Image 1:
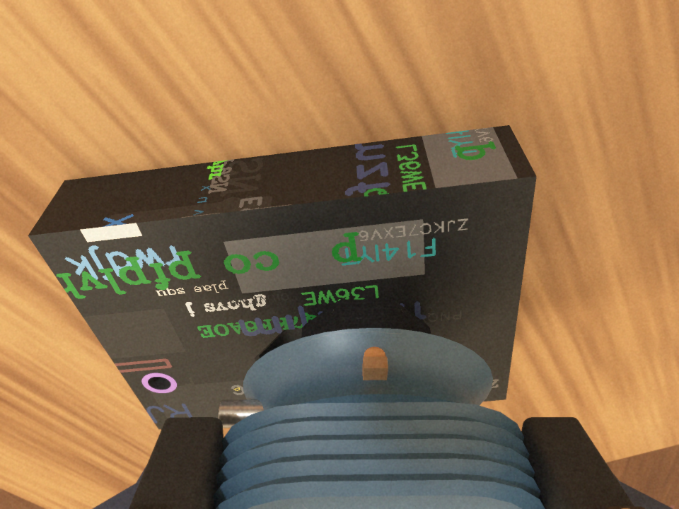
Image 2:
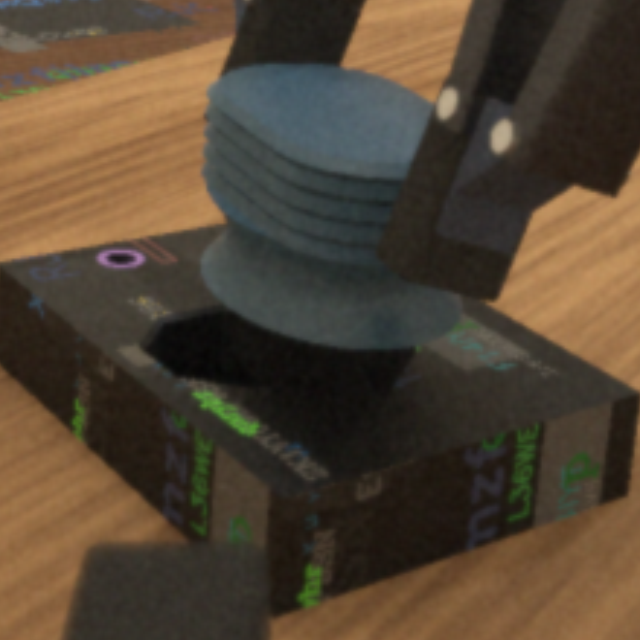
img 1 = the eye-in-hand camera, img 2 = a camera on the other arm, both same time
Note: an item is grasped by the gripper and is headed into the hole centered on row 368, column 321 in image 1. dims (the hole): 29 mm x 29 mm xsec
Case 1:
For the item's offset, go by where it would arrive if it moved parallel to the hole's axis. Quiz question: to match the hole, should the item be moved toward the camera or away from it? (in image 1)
Away from it
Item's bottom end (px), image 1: (364, 339)
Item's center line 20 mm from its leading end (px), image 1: (369, 416)
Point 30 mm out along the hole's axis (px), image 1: (320, 488)
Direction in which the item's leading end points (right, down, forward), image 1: [-0.02, -0.66, 0.75]
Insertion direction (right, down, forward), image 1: [-0.02, -0.66, 0.75]
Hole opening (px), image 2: (237, 343)
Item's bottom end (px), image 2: (323, 358)
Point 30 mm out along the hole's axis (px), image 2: (249, 174)
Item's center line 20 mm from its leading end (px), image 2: (332, 246)
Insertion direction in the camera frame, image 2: [-0.10, 0.97, 0.23]
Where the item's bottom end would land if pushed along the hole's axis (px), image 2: (323, 359)
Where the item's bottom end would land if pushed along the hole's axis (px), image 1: (364, 339)
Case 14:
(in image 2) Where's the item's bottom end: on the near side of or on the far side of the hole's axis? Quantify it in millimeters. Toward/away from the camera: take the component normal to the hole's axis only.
Near side, 4 mm
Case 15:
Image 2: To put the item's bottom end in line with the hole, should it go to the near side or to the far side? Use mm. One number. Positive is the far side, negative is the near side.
4
